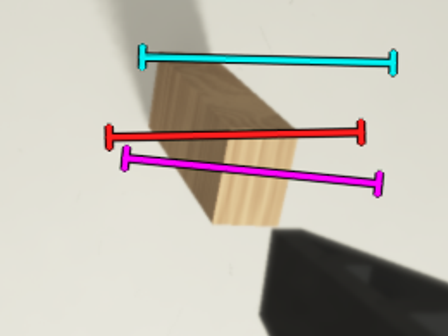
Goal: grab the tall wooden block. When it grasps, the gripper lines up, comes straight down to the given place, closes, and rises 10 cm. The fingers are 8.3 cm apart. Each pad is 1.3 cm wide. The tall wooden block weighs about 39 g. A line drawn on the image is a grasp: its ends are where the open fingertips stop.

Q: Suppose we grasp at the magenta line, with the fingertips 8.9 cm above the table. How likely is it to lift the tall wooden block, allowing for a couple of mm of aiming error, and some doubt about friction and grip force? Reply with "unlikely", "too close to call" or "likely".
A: likely
